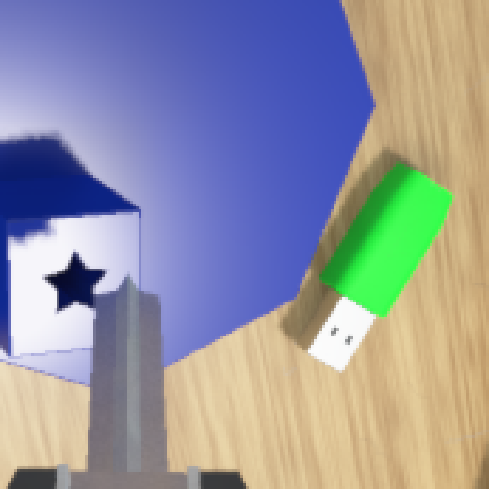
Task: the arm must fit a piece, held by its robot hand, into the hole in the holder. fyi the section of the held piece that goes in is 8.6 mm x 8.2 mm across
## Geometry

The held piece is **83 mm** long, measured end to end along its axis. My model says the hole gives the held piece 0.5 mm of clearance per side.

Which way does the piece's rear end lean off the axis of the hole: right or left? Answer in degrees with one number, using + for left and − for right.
19.6
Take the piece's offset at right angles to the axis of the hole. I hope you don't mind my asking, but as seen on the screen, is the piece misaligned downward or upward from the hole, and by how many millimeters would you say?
Upward, 4 mm
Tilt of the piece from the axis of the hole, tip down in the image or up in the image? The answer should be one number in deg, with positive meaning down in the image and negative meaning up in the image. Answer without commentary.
-4.4
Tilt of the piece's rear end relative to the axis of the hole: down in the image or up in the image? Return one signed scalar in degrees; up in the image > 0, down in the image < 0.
-4.4
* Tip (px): (127, 304)
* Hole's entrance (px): (75, 284)
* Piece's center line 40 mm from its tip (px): (127, 439)
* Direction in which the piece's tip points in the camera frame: [0.01, -0.38, 0.92]
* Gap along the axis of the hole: 23 mm
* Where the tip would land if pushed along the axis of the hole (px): (75, 259)
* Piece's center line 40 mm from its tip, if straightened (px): (246, 407)
